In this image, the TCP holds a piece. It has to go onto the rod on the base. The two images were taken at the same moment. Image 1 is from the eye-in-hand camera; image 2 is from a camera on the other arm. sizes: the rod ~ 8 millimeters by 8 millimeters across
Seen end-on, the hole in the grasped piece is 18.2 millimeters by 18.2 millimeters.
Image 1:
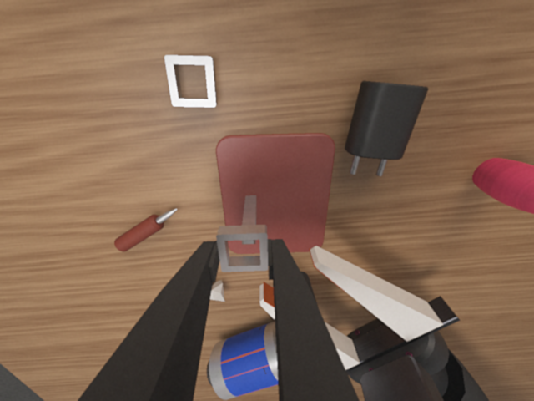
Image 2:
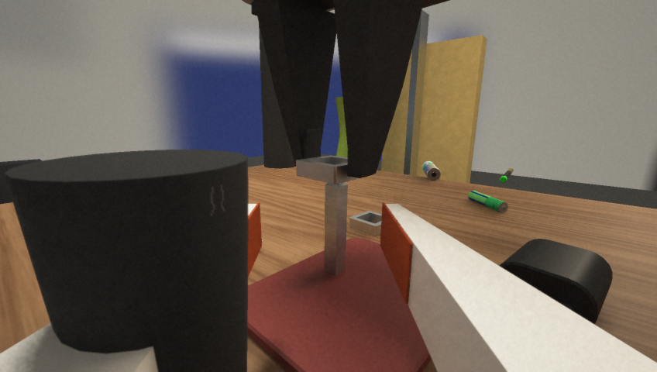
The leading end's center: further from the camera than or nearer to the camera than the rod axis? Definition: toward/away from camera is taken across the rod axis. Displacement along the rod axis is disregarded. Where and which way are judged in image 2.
further

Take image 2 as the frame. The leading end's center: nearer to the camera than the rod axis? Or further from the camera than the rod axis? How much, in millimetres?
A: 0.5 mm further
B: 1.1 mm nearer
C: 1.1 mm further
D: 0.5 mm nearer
C

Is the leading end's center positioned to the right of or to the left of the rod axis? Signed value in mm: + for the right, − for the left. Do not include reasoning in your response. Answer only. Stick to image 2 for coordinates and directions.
-2.0

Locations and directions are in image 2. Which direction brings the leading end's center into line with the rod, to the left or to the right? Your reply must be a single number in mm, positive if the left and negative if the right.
-2.0

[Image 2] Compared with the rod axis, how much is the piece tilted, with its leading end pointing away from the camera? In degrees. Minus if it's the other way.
0
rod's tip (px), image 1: x=248, y=239
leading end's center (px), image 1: x=244, y=244
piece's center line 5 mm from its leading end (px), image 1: x=243, y=249
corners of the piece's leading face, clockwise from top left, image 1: x=218, y=225, x=266, y=224, x=267, y=260, x=223, y=262
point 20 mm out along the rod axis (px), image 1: x=246, y=265
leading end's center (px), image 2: x=332, y=176
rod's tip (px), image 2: x=336, y=182
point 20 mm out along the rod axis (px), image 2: x=337, y=141
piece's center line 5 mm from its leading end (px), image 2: x=332, y=166
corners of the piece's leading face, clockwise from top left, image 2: x=295, y=175, x=330, y=169, x=369, y=176, x=335, y=184
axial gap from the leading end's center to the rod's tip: 2.9 mm
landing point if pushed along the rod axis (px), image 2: x=332, y=181
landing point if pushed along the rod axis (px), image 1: x=244, y=240
